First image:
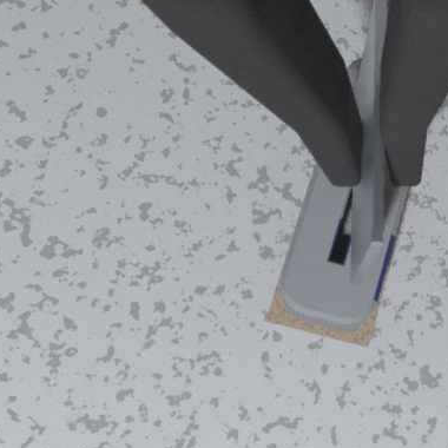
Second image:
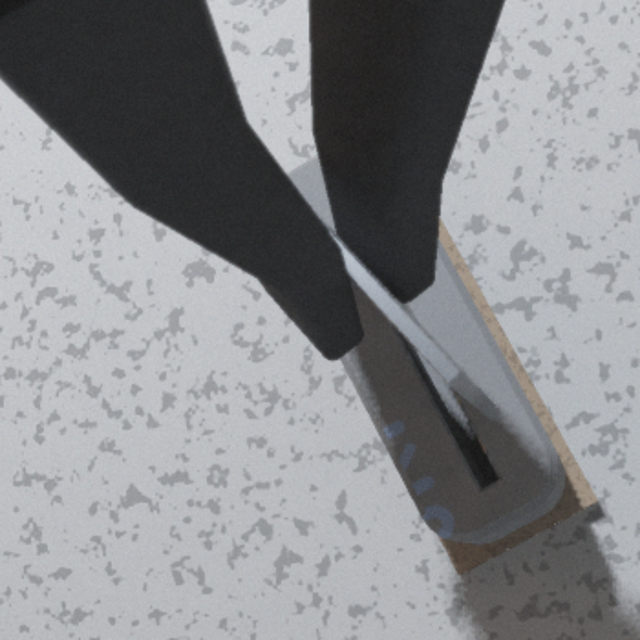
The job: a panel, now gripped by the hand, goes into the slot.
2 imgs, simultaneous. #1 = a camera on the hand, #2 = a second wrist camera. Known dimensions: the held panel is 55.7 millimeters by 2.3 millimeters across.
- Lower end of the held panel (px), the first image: (356, 184)
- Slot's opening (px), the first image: (363, 168)
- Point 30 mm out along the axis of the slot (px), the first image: (375, 119)
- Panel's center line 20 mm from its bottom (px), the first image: (366, 153)
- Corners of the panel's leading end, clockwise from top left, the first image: (355, 92), (363, 93), (358, 284), (350, 283)
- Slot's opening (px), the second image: (417, 347)
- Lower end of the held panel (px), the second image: (393, 304)
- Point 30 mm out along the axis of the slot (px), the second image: (370, 297)
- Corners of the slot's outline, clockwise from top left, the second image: (340, 225), (357, 214), (499, 479), (481, 489)
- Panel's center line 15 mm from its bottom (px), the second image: (369, 280)
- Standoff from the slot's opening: 5 mm
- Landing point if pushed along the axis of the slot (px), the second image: (401, 313)
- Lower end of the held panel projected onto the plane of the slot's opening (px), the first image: (355, 191)
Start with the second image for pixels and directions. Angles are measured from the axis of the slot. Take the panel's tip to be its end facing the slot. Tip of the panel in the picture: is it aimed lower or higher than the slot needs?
higher
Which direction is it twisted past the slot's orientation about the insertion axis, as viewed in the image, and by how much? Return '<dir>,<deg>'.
counterclockwise,14
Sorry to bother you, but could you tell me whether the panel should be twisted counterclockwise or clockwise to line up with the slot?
Clockwise
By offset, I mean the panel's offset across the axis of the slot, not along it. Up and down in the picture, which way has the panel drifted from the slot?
Up
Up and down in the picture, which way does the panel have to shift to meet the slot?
Down
